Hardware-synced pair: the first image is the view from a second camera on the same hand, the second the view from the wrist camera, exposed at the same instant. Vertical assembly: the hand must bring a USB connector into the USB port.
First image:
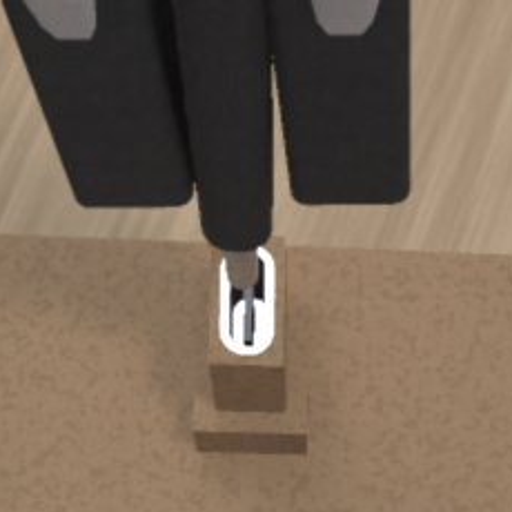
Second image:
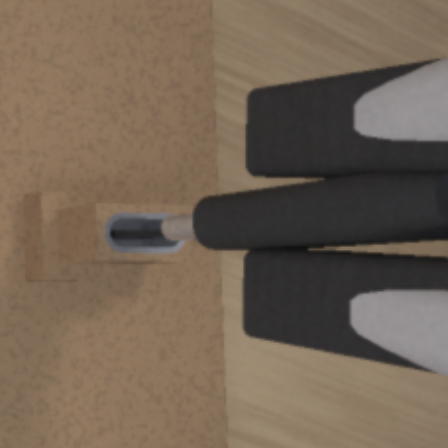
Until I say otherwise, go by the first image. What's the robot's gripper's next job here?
It's lined up and straight, so slide it straight in.
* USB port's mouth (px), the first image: (247, 299)
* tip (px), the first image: (242, 242)
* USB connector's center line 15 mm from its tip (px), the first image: (231, 100)
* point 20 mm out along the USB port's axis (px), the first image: (233, 129)
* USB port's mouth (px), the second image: (145, 232)
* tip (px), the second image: (195, 228)
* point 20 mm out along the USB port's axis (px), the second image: (277, 220)
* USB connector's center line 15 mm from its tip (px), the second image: (304, 217)
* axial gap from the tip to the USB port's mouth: 8.0 mm
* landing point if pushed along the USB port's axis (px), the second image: (147, 232)
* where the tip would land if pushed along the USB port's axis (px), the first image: (247, 302)
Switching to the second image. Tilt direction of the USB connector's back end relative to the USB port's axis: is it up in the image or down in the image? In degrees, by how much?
0°
